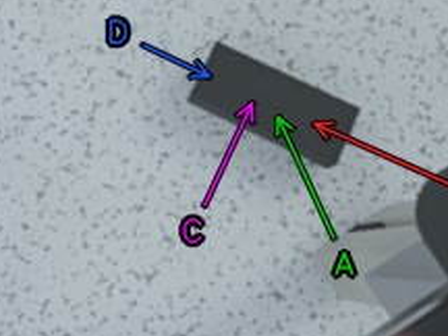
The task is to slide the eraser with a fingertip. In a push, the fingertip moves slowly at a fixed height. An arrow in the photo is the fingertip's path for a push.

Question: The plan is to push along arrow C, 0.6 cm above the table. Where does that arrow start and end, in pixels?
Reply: From (204, 205) to (252, 103)

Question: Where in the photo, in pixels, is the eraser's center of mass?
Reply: (271, 104)

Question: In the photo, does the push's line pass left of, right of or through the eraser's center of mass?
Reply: Left of it

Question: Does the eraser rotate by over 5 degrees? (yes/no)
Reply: yes
